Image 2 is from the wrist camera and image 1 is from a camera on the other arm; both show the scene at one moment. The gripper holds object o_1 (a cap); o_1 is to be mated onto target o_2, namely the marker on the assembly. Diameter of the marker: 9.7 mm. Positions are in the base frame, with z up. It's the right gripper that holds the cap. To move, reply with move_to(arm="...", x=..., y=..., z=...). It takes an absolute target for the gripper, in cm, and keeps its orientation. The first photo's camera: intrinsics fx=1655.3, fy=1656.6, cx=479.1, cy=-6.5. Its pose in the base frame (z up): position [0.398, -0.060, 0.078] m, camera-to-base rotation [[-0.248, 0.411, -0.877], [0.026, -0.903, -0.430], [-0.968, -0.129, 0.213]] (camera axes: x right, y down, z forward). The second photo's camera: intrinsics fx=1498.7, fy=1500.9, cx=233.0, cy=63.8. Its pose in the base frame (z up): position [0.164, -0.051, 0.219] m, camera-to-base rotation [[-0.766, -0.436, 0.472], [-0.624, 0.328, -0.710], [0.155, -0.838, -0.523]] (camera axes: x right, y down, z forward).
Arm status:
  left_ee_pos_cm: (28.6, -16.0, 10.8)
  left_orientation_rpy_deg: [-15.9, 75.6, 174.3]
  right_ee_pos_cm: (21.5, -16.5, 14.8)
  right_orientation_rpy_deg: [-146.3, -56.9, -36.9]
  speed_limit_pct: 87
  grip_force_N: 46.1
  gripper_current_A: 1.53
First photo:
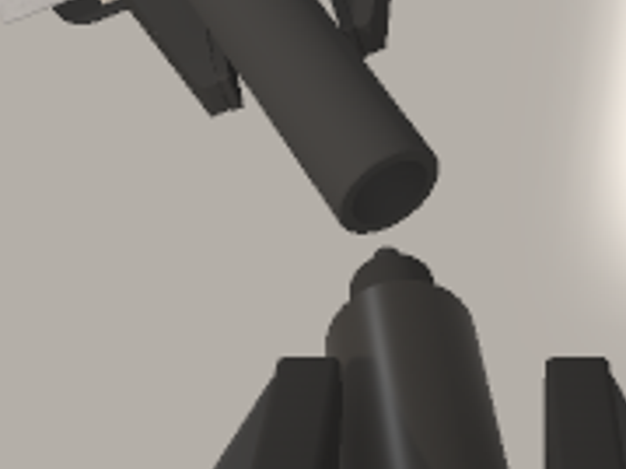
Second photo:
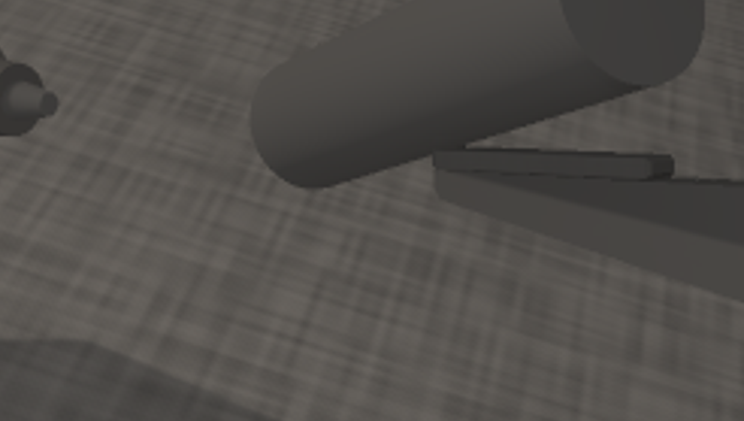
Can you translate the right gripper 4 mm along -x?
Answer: move_to(arm="right", x=21.1, y=-16.5, z=14.8)

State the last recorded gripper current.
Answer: 1.53 A

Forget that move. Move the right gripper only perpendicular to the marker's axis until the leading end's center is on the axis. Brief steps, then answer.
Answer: Now at (21.5, -16.5, 14.8)
Move by (0.1, 1.1, 0.3)
x: 21.5 + 0.1 = 21.6
y: -16.5 + 1.1 = -15.4
z: 14.8 + 0.3 = 15.1
So: move_to(arm="right", x=21.6, y=-15.4, z=15.1)
